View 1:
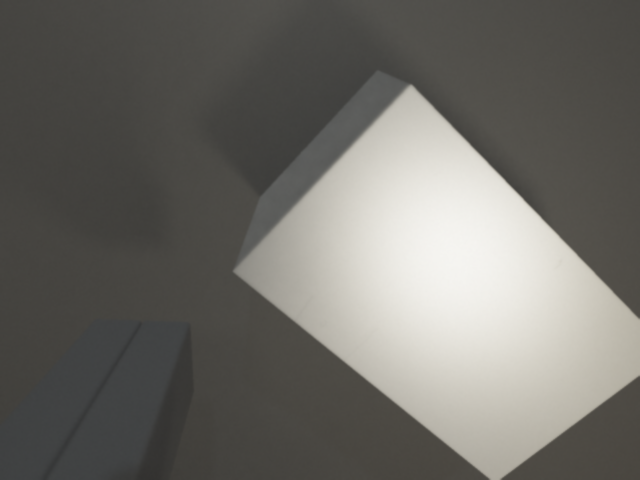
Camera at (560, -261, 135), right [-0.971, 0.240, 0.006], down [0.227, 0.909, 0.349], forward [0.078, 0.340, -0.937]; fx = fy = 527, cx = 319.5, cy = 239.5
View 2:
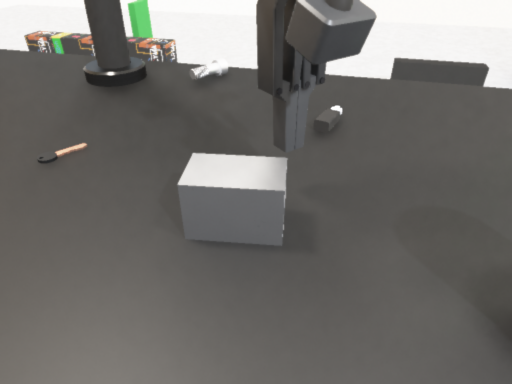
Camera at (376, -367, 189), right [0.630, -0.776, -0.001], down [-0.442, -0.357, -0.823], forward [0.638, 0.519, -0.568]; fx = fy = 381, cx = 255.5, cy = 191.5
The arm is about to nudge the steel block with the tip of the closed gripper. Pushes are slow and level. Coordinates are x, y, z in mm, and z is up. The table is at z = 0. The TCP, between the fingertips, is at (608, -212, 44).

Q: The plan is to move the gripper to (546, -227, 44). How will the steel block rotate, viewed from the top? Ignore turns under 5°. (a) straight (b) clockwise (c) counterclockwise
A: b

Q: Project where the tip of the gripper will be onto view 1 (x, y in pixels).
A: (435, 217)

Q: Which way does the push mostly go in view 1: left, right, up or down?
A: right

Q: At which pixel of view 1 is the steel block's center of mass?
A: (432, 262)
